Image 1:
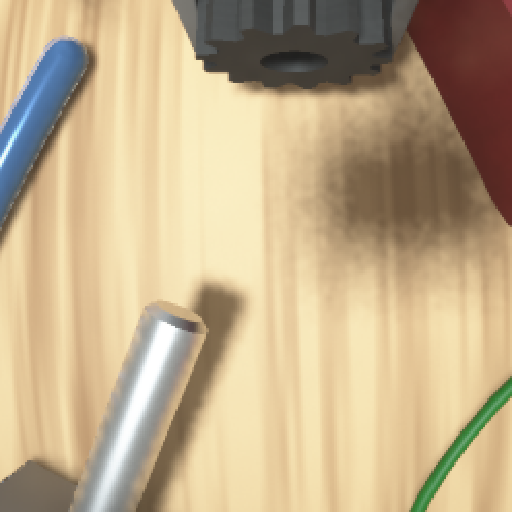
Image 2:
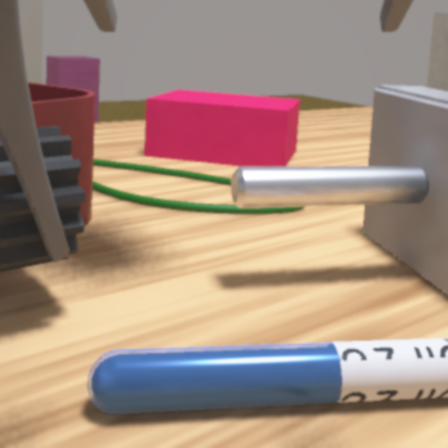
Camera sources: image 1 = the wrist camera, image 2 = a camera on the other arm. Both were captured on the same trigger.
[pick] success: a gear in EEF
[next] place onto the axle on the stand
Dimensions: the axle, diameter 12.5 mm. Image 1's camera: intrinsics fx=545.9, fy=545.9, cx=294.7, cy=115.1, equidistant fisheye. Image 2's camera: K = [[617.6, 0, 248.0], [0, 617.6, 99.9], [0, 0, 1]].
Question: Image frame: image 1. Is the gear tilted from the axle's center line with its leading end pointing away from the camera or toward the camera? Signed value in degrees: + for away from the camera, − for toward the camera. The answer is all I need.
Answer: -3.9
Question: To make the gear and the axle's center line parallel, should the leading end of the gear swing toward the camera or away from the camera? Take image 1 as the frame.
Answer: away
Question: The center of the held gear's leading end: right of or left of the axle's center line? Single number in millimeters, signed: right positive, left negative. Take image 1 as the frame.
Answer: 2.3
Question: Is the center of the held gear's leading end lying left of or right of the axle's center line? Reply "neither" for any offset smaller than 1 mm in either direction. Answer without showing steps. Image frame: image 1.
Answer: right
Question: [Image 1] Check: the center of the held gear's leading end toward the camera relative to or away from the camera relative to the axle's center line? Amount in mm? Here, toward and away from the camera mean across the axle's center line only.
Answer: away, 0.8 mm
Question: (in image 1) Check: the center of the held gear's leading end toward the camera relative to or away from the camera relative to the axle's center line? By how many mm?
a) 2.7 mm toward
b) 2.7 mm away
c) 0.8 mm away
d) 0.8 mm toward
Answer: c
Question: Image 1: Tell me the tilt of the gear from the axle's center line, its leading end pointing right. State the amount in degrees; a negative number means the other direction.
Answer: 21.3
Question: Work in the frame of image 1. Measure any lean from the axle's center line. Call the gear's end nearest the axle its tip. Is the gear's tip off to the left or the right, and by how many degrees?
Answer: The right, 21.3°
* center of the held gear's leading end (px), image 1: [294, 62]
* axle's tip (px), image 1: [179, 311]
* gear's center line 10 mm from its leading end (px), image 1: [294, 14]
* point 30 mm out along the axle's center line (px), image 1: [240, 160]
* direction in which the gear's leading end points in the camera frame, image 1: [0.00, 0.98, -0.22]
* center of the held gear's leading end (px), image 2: [59, 191]
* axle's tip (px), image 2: [234, 187]
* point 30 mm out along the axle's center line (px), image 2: [135, 189]
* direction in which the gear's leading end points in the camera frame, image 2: [0.79, -0.04, 0.61]
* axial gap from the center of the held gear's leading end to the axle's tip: 51.3 mm
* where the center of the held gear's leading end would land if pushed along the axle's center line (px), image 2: [232, 189]
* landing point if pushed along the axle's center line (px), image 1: [191, 315]
